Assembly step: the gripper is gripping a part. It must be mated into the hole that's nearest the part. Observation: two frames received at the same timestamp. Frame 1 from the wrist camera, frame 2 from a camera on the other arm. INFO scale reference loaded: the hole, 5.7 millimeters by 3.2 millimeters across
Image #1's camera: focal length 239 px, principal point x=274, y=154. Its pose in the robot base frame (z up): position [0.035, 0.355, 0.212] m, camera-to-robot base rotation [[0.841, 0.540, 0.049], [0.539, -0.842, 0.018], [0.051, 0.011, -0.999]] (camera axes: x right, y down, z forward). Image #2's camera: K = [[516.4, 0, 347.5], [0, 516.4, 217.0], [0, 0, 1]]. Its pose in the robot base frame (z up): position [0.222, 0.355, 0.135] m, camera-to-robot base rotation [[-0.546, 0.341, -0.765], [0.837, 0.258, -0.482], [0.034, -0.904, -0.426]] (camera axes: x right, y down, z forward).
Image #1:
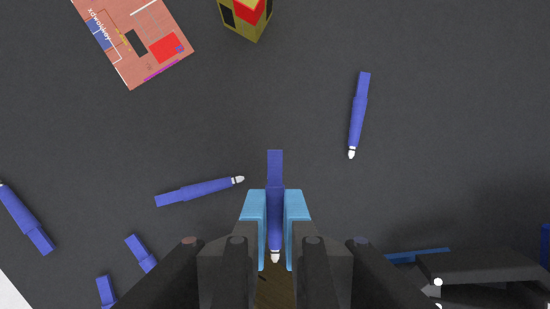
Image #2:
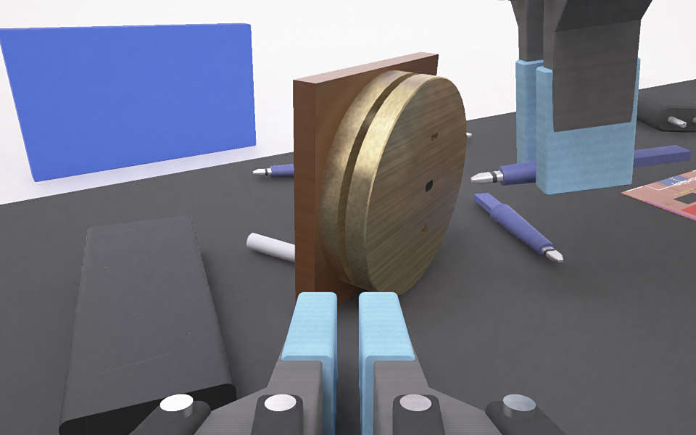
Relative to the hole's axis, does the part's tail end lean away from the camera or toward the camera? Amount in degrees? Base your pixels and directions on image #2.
28° away
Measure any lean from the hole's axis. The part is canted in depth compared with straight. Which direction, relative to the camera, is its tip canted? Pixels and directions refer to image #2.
Toward the camera
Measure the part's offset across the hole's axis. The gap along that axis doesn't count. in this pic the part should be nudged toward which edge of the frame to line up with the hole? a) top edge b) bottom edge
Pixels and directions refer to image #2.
b
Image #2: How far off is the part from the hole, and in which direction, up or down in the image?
5.1 mm up
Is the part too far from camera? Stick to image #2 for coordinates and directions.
No
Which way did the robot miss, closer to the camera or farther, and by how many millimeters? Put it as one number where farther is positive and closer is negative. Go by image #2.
-1.8 mm
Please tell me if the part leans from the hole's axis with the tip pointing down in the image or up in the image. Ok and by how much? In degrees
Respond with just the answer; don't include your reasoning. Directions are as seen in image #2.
21° down
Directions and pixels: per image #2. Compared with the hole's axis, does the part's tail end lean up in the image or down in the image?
Up
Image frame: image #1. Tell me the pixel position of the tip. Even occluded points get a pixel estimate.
x=275, y=262
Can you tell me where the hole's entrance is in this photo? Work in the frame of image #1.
x=262, y=278
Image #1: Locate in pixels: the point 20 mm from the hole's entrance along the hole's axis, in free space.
x=280, y=249
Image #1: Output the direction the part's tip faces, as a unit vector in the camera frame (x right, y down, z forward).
[0.00, 0.98, 0.18]
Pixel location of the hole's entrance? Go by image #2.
x=429, y=186
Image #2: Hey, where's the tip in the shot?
x=471, y=179
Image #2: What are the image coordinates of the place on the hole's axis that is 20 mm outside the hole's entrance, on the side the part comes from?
x=488, y=200
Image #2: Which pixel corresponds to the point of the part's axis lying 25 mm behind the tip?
x=552, y=169
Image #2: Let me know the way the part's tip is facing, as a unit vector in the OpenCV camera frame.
[-0.99, 0.13, 0.06]
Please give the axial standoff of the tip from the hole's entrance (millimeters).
13.7
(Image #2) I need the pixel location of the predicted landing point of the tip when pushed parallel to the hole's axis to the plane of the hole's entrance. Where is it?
x=431, y=170
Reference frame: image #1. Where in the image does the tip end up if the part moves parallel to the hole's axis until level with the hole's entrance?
x=261, y=282
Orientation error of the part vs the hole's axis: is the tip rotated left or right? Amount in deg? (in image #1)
28° right
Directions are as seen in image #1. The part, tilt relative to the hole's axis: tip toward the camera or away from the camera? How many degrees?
21° away
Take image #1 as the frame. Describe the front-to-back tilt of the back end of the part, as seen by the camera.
Leaning toward the camera
